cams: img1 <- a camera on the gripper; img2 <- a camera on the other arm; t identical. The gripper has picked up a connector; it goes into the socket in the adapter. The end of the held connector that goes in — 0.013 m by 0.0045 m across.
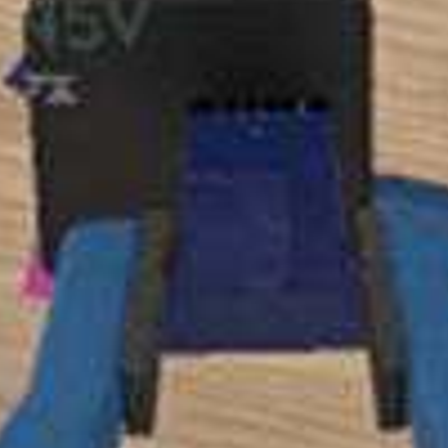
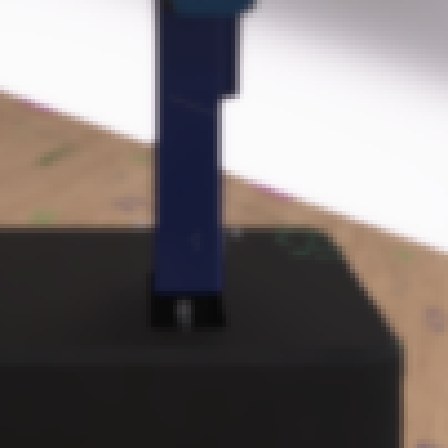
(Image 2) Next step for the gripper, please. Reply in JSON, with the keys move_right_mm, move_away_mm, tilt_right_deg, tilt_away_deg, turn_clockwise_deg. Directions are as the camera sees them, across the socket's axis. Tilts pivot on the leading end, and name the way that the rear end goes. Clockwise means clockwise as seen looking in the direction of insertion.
{"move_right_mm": 0.0, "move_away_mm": 0.0, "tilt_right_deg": 0, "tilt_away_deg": 0, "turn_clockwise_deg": 0}
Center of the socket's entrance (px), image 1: (261, 122)
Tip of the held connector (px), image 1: (261, 133)
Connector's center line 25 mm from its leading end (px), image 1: (264, 311)
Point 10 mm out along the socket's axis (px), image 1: (262, 180)
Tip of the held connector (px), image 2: (185, 268)
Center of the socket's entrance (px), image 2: (185, 297)
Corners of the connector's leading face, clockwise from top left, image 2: (152, 245), (212, 245), (223, 296), (153, 296)
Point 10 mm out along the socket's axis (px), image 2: (185, 155)
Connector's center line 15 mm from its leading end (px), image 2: (185, 52)
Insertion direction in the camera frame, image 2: [0.00, 0.99, 0.10]
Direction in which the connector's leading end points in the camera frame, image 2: [0.00, 0.99, 0.10]
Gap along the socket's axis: 2.1 mm
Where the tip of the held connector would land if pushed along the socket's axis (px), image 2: (185, 297)
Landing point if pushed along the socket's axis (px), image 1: (261, 122)
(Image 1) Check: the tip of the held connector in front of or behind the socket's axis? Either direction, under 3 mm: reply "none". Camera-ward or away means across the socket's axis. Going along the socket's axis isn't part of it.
none
